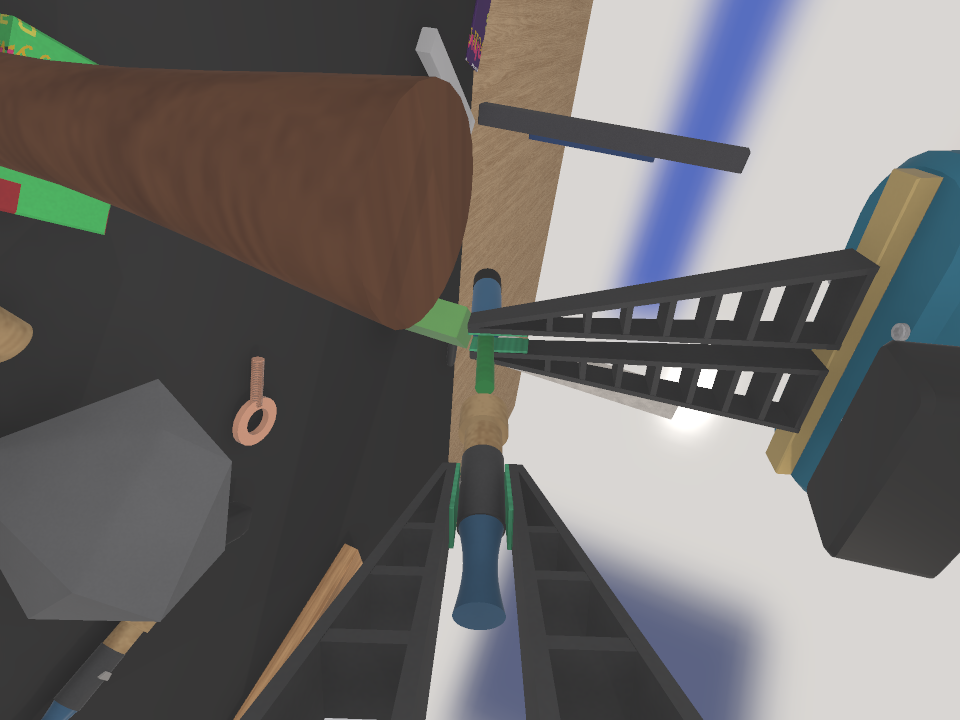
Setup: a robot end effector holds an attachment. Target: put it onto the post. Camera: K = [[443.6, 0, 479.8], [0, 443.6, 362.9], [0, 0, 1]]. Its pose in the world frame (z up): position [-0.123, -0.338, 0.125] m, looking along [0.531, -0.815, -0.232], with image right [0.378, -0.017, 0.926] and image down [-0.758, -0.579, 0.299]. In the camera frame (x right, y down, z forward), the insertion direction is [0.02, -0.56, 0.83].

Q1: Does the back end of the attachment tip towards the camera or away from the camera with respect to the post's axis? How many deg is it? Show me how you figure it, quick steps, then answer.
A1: If it were straight, the attachment would be seen about 40° from end-on
It's seen about 40° from end-on
Its back end leans 40 - 40 = 0°
=> 0 deg
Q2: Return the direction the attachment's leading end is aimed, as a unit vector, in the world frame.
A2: [0.87, -0.36, -0.34]
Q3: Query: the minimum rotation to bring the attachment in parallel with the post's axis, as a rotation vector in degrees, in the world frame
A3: [0, 0, 0]
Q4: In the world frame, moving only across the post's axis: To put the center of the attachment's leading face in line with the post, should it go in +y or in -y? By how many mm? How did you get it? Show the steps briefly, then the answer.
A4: Move right ≈ 0.0 mm, along [0.35, -0.02, 0.94]
Move away from the camera ≈ -0.1 mm, along [-0.34, -0.93, 0.11]
y: 0.0 × -0.02 + -0.1 × -0.93 = 0.1 mm
=> +y, 0.1 mm
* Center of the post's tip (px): [484, 387]
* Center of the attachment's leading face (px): [484, 411]
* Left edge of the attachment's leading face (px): [460, 410]
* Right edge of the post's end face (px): [494, 388]
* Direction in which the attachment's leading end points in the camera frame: [0.02, -0.55, 0.83]
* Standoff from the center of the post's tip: 11.2 mm
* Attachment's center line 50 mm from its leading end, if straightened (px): [479, 578]
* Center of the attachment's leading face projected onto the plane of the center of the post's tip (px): [484, 388]
